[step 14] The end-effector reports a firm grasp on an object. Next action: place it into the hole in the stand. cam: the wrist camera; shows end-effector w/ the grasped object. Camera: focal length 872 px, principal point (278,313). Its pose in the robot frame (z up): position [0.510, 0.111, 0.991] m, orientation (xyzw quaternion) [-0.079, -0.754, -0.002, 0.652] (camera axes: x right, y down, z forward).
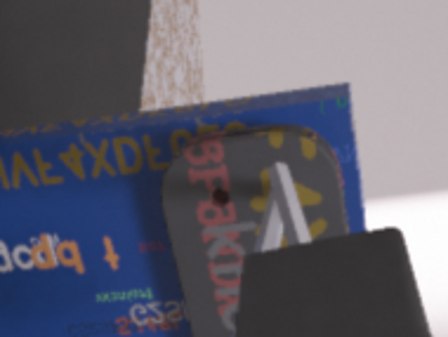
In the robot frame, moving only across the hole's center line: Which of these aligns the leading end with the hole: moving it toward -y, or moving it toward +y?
+y
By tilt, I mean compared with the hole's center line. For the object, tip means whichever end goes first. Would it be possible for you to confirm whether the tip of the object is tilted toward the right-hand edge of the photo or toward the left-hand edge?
It is tilted toward the left-hand edge.
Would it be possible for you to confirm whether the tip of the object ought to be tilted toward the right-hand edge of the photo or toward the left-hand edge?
It ought to be tilted toward the right-hand edge.
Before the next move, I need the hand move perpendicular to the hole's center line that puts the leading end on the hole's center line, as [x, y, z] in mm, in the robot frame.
[-2.7, 6.9, -12.8]
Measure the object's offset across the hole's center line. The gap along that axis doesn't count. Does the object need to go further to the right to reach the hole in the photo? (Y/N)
N
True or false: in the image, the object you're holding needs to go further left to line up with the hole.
True
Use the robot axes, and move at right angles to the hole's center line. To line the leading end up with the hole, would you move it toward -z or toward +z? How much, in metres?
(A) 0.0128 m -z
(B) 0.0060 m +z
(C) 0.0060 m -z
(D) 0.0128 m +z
A
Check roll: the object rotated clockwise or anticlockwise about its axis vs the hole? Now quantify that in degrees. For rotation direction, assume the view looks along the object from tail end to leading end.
Hard to tell from this view: somewhere between 4° clockwise and 26° anticlockwise. I'd look again from closer, or from another side.
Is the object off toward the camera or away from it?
toward
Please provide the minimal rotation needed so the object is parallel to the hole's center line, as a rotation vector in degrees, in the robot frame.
[-4, 10, -5]
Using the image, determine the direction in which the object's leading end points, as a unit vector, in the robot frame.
[-0.88, -0.44, -0.19]
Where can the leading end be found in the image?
(278,171)
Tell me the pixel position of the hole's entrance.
(219,198)
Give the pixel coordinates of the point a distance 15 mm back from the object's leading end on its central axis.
(289,211)
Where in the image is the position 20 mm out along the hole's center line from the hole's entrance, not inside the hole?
(201,243)
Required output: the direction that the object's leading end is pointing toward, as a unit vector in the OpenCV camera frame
[-0.11, -0.52, 0.85]
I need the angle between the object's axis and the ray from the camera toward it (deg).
23
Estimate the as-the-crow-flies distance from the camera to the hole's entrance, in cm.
15.7 cm
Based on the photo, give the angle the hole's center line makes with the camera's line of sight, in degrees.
23
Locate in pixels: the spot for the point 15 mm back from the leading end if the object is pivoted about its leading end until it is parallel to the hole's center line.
(269,205)
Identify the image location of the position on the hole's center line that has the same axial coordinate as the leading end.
(209,223)
